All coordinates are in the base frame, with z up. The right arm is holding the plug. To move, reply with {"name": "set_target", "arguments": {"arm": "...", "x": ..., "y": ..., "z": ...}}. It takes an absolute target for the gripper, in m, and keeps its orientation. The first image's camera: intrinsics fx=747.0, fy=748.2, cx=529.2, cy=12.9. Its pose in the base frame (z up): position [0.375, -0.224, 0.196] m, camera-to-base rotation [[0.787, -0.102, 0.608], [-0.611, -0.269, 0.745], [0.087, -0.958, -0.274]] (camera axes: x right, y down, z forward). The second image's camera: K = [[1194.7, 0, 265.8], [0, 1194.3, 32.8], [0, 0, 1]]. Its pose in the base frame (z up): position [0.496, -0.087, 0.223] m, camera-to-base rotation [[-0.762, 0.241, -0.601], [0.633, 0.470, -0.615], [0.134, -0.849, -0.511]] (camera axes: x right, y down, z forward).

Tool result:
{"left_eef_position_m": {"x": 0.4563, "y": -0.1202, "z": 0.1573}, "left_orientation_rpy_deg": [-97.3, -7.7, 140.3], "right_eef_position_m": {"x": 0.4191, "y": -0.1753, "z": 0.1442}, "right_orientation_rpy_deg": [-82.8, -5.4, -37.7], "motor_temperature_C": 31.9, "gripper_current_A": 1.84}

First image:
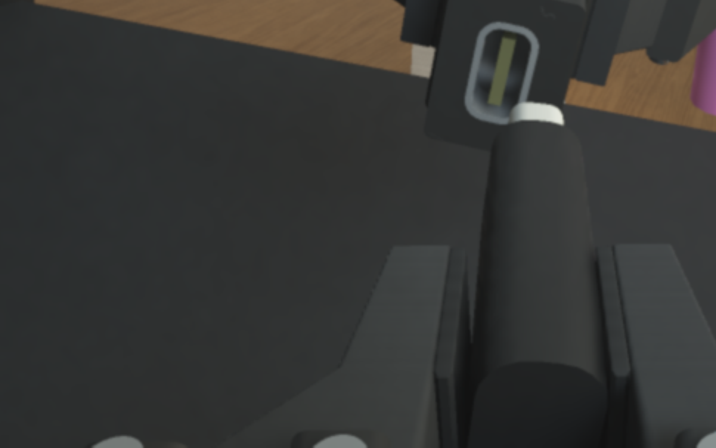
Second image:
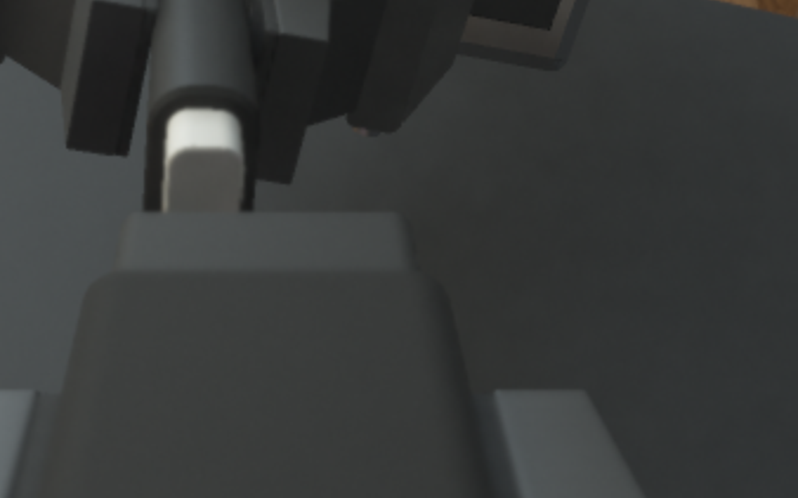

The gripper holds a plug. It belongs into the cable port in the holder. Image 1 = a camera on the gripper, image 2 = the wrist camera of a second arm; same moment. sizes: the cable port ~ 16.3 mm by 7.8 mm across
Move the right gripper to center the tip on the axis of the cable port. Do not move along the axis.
{"name": "set_target", "arguments": {"arm": "right", "x": 0.4144, "y": -0.1713, "z": 0.1443}}
